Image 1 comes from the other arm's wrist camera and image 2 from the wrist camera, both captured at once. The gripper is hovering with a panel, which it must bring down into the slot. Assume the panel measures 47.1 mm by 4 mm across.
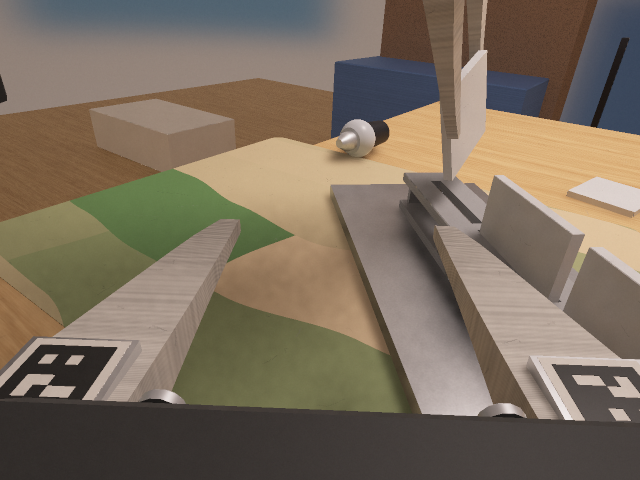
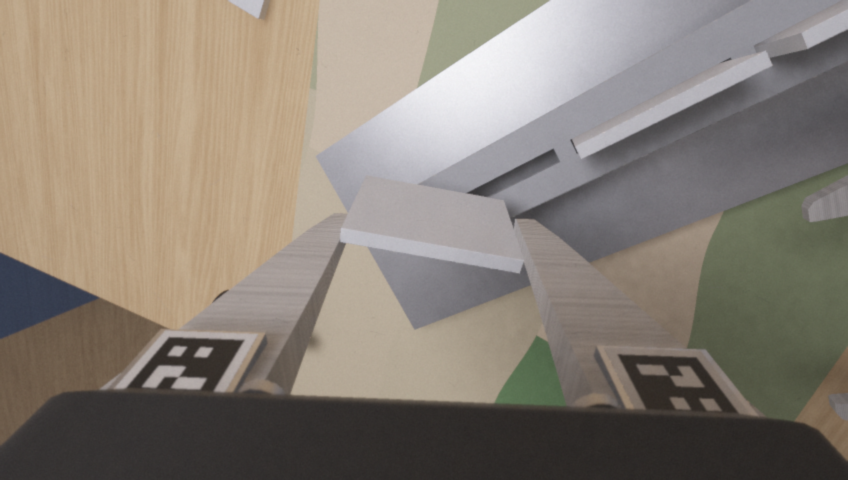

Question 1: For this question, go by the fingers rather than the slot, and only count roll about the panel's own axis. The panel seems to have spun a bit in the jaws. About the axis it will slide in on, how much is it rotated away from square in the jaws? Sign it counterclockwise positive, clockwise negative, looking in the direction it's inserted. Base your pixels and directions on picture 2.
-9.2°
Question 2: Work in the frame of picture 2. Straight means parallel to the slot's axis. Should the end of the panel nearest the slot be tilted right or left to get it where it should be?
right
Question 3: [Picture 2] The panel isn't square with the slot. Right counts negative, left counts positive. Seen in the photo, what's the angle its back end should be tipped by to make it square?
14.8°
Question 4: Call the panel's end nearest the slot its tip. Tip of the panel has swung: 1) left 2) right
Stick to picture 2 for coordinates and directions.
1
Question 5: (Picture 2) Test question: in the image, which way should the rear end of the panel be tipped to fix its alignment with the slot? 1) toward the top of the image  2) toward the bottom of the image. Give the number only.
1
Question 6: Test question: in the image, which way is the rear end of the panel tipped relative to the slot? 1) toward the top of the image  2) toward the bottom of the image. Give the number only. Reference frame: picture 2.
2
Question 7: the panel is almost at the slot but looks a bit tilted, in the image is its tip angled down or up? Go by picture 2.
its tip is angled up.
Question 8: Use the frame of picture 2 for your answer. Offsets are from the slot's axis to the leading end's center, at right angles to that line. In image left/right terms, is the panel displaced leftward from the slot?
Yes
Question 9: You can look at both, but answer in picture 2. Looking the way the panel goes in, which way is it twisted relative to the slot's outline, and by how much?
Clockwise, 42.0°
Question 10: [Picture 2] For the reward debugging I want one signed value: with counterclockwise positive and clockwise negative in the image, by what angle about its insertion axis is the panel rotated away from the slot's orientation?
-42.0°
